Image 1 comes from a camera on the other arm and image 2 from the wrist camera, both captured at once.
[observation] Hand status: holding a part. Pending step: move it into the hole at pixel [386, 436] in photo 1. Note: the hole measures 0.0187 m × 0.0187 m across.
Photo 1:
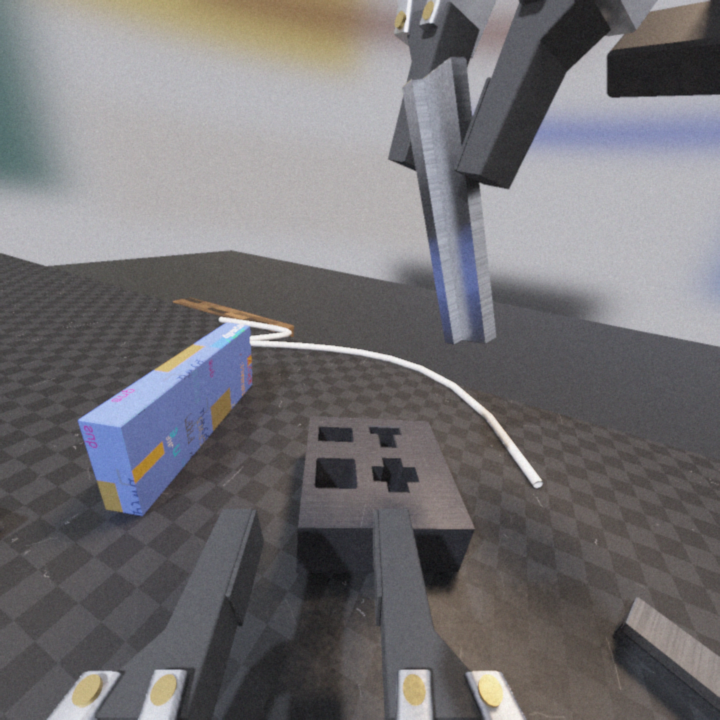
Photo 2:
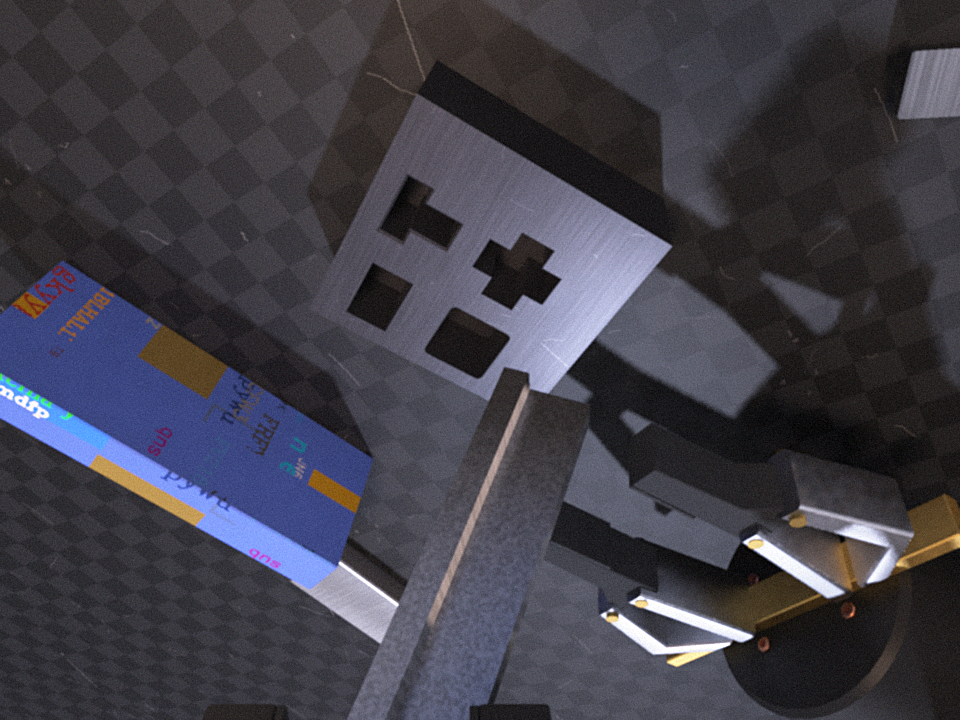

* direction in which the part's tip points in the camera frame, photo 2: [0.35, -0.75, 0.56]
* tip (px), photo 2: [548, 402]
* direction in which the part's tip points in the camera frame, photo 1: [0.25, 0.90, 0.36]
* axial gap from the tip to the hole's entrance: 77 mm
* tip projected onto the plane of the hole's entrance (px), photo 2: [561, 218]
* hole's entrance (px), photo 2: [423, 220]
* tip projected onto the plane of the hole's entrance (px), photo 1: [435, 477]

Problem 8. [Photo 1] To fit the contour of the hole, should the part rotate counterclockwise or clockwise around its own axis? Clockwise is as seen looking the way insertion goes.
clockwise

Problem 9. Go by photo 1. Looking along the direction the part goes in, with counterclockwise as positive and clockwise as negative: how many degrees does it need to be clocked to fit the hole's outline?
-30°
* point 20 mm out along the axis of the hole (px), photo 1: [391, 408]
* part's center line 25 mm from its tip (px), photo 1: [465, 279]
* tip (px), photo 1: [473, 338]
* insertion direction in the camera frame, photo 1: [-0.11, 0.90, 0.42]

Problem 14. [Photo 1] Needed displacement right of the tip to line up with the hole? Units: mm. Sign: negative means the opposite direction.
-31

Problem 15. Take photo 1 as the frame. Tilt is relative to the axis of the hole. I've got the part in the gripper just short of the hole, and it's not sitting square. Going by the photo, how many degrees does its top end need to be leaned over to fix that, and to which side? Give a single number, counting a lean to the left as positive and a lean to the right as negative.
-21°

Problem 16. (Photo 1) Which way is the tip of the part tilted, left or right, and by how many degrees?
Right, 21 degrees

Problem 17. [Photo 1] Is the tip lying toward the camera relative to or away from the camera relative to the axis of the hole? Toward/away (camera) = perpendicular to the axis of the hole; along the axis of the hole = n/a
toward

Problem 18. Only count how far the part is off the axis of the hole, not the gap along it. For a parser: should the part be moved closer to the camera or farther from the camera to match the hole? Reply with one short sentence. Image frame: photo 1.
It should be moved farther from the camera.
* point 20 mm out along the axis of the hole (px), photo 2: [409, 256]
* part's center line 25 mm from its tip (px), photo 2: [503, 517]
